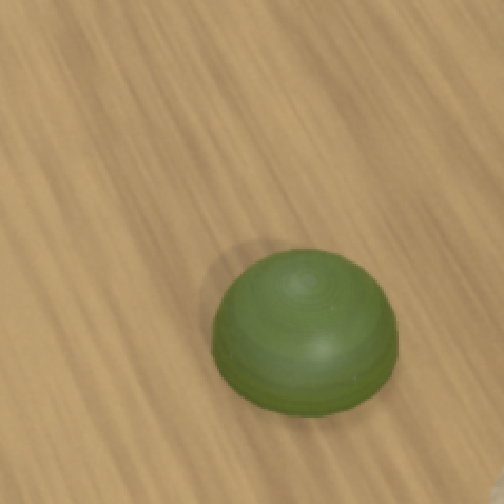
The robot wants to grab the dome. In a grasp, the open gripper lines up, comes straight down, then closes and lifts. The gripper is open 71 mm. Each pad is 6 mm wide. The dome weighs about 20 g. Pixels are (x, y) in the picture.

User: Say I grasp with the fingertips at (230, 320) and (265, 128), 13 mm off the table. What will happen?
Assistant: A finger hits the dome on the way in.
